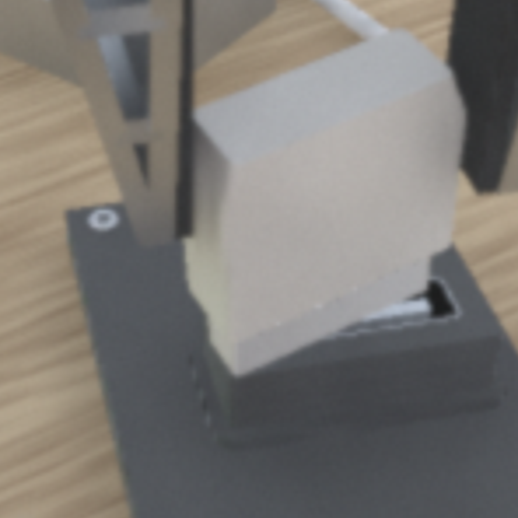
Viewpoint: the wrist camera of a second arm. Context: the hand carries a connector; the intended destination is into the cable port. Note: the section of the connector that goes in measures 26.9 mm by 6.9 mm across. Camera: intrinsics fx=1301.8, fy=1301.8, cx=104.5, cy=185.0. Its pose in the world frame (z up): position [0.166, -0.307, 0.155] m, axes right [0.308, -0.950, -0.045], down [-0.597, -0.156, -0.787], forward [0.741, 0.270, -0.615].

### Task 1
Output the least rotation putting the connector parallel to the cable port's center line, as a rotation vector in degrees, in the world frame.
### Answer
[1, 8, 0]

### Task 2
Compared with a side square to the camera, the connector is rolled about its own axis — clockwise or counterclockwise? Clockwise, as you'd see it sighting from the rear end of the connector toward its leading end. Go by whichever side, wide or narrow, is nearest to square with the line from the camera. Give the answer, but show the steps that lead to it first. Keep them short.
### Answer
Across its leading end, its midline runs from (221, 358) to (412, 271)
Square to the camera, that would run from (208, 310) to (433, 317)
So it's rolled about 32° counterclockwise
=> Counterclockwise

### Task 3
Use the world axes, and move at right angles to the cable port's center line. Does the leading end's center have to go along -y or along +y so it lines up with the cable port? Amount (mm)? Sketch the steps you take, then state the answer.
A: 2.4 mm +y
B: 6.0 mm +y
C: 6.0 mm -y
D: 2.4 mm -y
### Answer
Move right ≈ 3.7 mm, along [0.12, -0.99, 0.00]
Move farther from the camera ≈ 10.6 mm, along [0.99, 0.12, 0.00]
y: 3.7 × -0.99 + 10.6 × 0.12 = -2.4 mm
=> D

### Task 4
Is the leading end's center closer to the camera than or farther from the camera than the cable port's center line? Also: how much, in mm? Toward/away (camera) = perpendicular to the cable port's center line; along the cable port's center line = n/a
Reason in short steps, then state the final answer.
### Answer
Leading end at (319, 313), cable port at (349, 312)
Gap along the axis ≈ 9.2 mm
Pushed straight in, it lands at (315, 366)
Its miss has a component of 57.9 px closer to the camera
Scale that way ≈ 5.48 px/mm
Offset = 57.9 / 5.48 = 10.6 mm
=> Closer, 10.6 mm

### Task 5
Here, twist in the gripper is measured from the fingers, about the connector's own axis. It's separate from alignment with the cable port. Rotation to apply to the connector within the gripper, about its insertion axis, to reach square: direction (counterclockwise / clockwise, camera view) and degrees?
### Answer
clockwise, 15°

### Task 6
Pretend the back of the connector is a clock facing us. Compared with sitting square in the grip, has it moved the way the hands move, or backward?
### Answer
It has moved backward, 15°.

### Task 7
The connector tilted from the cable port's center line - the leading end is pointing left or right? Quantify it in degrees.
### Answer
Right, 2°

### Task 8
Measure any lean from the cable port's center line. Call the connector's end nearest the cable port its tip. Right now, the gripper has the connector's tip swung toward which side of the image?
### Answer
Right

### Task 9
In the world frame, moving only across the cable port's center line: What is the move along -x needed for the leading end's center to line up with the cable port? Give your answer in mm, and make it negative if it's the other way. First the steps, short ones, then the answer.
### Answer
Move right ≈ 3.7 mm, along [0.12, -0.99, 0.00]
Move farther from the camera ≈ 10.6 mm, along [0.99, 0.12, 0.00]
x: 3.7 × 0.12 + 10.6 × 0.99 = 10.9 mm
=> -10.9

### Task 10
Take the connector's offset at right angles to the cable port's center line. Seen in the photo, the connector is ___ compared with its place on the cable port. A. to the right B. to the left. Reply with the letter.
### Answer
B

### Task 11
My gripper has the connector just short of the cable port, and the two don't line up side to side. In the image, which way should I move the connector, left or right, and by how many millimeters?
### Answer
Right, 3.7 mm

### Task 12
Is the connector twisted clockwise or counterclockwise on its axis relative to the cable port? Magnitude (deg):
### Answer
Counterclockwise, 15°

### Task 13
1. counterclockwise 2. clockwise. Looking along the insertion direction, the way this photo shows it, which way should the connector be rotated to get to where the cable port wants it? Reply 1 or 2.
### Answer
2

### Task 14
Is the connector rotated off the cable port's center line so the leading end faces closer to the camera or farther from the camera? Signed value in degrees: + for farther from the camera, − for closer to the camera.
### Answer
8

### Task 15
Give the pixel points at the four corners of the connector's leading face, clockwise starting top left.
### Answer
(207, 338), (396, 253), (429, 289), (236, 378)

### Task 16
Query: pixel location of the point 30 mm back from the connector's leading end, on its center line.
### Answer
(321, 132)

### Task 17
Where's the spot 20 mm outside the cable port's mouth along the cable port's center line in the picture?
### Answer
(361, 192)

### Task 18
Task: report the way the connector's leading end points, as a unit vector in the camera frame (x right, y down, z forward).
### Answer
[0.11, 0.70, 0.70]

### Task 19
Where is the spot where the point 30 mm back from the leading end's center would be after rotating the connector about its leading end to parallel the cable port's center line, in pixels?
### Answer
(334, 110)
